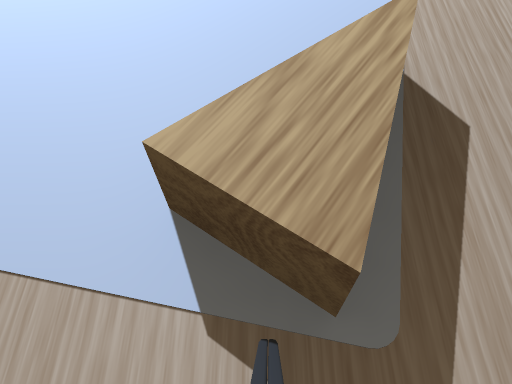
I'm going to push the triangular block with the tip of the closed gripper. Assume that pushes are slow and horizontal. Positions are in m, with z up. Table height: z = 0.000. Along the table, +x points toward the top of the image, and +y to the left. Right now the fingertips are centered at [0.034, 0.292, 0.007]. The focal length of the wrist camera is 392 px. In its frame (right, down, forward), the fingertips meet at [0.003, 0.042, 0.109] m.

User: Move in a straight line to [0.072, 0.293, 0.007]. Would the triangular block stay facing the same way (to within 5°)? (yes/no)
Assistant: no

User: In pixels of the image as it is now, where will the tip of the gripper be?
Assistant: [261, 223]

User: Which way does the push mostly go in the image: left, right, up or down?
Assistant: up

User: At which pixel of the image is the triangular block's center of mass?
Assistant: [311, 147]

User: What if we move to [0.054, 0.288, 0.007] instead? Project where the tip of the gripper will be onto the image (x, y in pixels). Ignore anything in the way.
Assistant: [279, 277]

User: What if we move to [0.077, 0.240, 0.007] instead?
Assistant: [422, 210]

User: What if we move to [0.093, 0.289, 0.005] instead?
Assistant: [273, 174]
